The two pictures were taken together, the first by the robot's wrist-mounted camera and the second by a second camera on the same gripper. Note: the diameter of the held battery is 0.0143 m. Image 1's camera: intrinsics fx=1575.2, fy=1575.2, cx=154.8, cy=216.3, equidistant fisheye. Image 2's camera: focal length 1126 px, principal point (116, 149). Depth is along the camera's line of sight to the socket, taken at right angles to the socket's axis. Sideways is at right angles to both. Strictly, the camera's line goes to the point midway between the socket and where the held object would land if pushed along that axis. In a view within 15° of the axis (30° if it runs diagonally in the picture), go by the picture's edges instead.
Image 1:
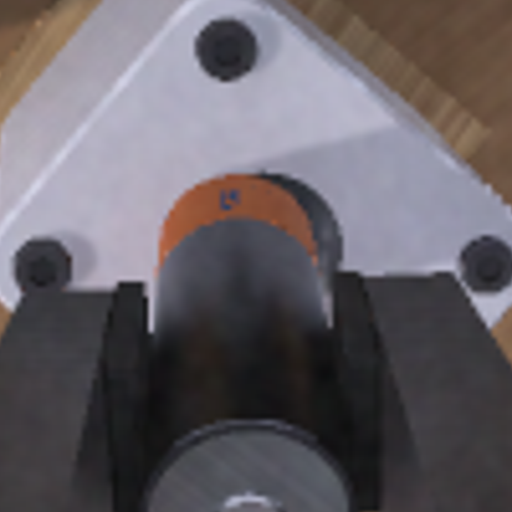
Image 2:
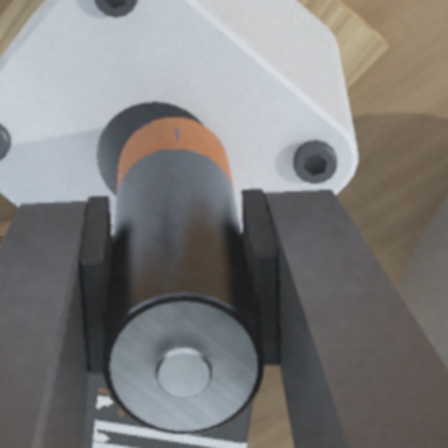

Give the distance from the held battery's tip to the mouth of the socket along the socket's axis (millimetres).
0.8

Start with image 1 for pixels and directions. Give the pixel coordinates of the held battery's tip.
(236, 246)

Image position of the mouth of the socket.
(260, 253)

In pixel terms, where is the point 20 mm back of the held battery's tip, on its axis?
(240, 332)

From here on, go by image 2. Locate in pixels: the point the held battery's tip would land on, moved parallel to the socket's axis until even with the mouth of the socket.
(174, 166)

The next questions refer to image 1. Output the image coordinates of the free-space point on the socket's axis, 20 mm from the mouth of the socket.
(291, 329)

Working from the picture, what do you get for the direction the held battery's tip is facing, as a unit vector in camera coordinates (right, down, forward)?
[0.03, -0.33, 0.94]

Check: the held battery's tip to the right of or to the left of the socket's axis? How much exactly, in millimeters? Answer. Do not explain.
1.9 mm left

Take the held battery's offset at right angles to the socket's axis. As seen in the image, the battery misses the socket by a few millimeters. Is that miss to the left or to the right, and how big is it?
To the left, 1.9 mm

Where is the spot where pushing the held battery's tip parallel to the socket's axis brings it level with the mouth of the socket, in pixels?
(235, 243)

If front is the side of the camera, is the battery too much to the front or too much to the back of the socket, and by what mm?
Too much to the front, 1.8 mm.

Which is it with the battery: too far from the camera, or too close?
Too close to the camera, 1.8 mm.

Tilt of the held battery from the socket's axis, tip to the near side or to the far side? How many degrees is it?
0 deg

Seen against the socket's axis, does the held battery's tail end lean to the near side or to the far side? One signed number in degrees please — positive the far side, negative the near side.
0

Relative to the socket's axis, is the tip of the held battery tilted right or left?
Right

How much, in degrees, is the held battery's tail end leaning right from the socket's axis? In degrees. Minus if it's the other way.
-6

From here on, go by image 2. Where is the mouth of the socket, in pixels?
(156, 158)

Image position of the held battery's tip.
(173, 168)
